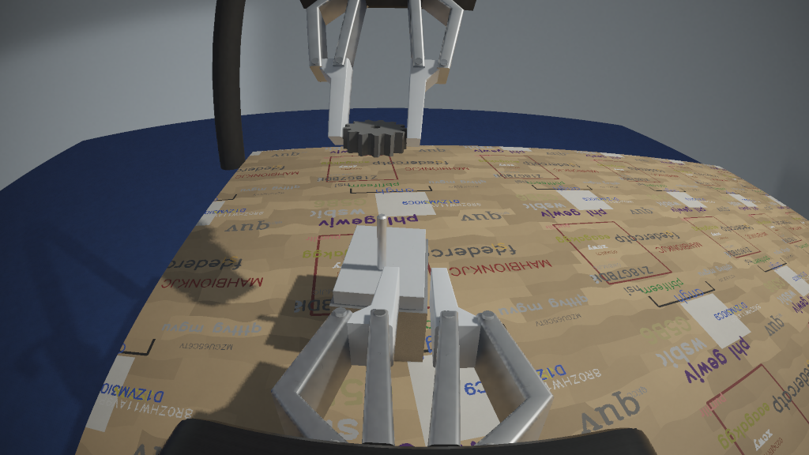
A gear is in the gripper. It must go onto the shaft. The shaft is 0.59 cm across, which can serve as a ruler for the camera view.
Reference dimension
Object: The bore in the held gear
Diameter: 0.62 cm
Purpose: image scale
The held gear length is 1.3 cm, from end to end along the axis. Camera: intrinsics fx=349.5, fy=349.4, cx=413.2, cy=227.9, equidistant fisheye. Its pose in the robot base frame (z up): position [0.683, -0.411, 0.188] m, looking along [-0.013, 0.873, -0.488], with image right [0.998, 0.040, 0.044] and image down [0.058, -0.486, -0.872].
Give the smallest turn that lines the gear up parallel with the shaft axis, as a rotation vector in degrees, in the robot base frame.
[-1, -2, 0]
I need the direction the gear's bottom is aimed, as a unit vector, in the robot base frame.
[-0.03, 0.02, -1.00]
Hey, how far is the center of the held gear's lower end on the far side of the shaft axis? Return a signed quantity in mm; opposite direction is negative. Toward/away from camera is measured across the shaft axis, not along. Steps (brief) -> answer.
Bottom at (374, 147), shaft at (381, 215)
Gap along the axis ≈ 34.4 mm
Pushed straight on, it lands at (374, 198)
Its miss has a component of 16.6 px farther from the camera
Scale that way ≈ 0.71 px/mm
Offset = 16.6 / 0.71 = 23.4 mm
So: 23.4
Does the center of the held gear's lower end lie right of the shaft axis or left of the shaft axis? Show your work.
Bottom at (374, 147), shaft at (381, 215)
Gap along the axis ≈ 34.4 mm
Pushed straight on, it lands at (374, 198)
Its miss has a component of 7.1 px left
Scale that way ≈ 1.63 px/mm
Offset = 7.1 / 1.63 = 4.4 mm
So: Left
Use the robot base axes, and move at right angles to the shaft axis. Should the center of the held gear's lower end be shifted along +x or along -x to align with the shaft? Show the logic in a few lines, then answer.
Move right ≈ 4.3 mm, along [0.99, 0.13, 0.00]
Move farther from the camera ≈ -23.5 mm, along [-0.13, 0.99, 0.00]
x: 4.3 × 0.99 + -23.5 × -0.13 = 7.3 mm
So: +x
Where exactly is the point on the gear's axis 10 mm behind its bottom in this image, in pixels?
(375, 131)
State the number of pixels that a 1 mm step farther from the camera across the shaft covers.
0.8
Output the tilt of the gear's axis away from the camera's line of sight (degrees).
72
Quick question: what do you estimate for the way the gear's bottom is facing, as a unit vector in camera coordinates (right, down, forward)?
[-0.07, 0.86, 0.51]
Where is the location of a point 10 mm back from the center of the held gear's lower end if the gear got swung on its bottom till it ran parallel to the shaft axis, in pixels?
(374, 131)
